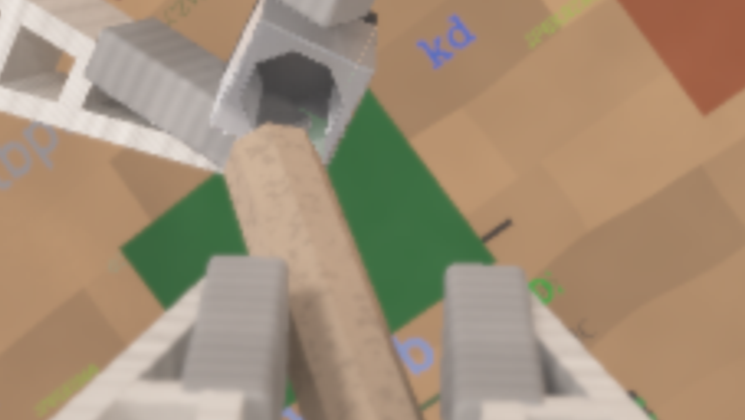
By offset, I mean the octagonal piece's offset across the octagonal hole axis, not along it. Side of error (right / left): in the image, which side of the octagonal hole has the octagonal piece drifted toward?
Left

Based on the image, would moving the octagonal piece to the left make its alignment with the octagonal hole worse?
Yes

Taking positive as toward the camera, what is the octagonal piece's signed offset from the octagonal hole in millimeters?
-3 mm

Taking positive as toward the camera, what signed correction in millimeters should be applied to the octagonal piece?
+3 mm

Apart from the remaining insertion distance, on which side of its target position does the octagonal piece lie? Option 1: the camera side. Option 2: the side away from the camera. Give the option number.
2

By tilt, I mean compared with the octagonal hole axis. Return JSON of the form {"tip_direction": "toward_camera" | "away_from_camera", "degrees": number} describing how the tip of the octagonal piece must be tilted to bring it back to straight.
{"tip_direction": "away_from_camera", "degrees": 11.1}

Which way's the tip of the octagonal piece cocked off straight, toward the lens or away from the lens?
Toward

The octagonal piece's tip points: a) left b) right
a

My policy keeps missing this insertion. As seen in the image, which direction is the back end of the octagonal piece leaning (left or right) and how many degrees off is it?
Right, 17.7 degrees
